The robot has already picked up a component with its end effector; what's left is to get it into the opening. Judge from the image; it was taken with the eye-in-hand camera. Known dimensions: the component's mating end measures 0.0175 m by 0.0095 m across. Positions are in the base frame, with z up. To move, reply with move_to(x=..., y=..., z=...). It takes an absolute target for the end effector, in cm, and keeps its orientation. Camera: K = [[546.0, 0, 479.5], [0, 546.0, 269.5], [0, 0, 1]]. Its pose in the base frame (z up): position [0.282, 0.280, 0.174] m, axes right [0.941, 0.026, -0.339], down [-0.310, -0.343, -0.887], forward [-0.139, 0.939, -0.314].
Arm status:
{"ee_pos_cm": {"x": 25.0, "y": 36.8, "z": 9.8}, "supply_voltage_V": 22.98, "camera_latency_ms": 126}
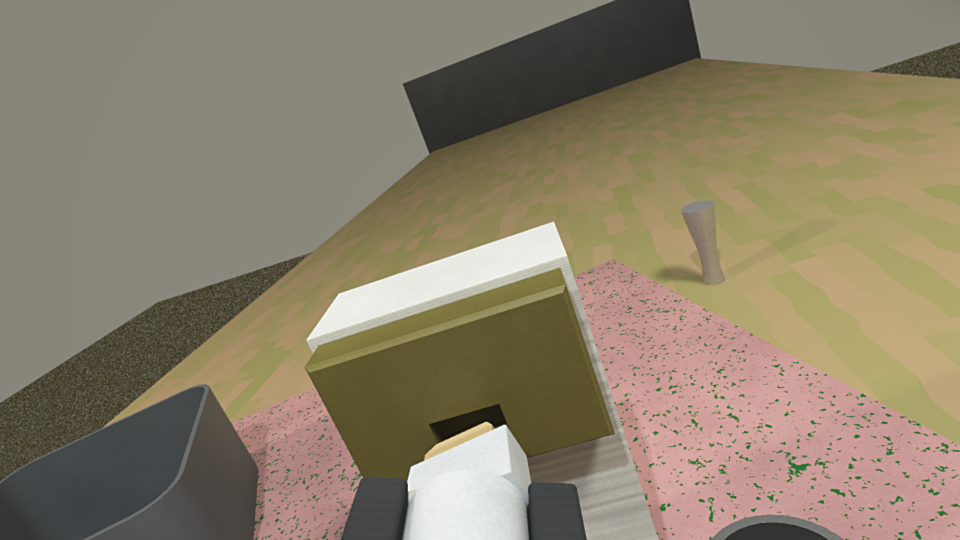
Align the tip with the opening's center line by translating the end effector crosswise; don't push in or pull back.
move_to(x=25.1, y=36.8, z=10.0)
